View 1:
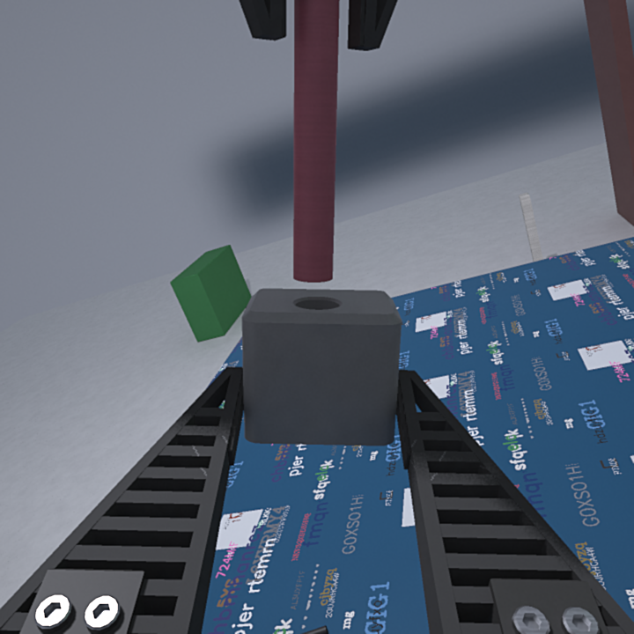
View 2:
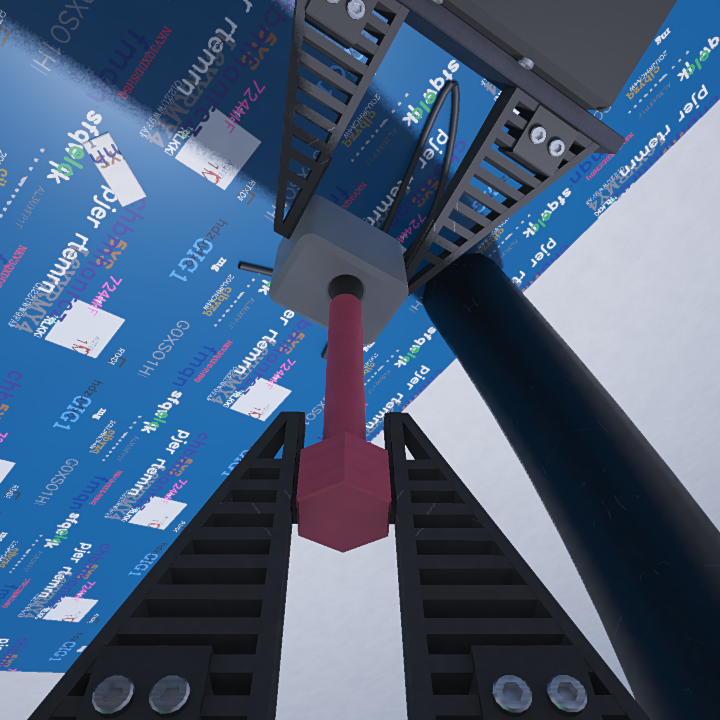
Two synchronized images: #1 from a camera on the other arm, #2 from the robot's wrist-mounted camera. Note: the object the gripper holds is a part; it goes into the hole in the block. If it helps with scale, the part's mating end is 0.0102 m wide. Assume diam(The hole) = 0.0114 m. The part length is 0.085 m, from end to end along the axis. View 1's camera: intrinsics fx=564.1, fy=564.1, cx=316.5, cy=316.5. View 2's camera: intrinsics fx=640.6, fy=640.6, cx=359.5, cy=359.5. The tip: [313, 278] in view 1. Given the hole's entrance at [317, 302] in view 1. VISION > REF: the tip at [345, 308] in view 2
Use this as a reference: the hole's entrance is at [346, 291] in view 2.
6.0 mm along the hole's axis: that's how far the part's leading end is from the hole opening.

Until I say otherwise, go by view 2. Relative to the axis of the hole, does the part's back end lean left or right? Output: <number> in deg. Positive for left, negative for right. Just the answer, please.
0.0

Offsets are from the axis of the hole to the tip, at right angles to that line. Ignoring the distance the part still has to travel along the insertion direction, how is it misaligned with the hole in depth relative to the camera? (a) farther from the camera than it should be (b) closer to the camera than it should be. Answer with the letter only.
a
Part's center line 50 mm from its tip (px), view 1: [316, 67]
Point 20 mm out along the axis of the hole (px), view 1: [318, 224]
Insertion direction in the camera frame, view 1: [-0.02, 0.96, 0.29]
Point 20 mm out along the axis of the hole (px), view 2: [345, 325]
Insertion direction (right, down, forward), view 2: [-0.01, -0.57, 0.82]
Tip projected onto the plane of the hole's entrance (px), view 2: [345, 298]
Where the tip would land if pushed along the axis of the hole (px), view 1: [312, 300]
